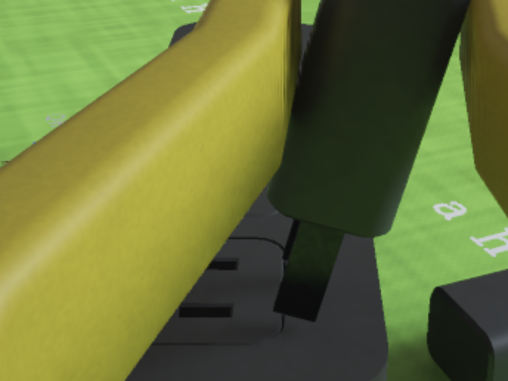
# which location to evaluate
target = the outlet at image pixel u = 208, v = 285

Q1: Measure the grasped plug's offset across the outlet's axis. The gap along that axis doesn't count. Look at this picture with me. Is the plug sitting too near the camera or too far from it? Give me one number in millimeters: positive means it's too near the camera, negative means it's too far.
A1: +5 mm
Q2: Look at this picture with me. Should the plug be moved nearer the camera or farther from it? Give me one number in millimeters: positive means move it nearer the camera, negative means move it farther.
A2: -5 mm
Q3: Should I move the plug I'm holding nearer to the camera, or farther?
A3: I should move it farther.
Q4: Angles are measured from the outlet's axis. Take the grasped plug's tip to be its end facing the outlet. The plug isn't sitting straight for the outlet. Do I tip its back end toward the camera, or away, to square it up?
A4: Away
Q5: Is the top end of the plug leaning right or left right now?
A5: Right
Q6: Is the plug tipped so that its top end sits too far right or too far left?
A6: right
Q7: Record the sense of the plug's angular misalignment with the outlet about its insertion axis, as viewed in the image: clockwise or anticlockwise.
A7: clockwise
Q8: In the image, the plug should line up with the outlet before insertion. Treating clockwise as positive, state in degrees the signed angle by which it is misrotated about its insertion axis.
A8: +4°
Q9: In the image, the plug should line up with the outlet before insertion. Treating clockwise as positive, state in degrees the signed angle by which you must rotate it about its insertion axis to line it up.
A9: -4°
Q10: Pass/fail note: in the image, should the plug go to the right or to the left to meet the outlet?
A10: To the left
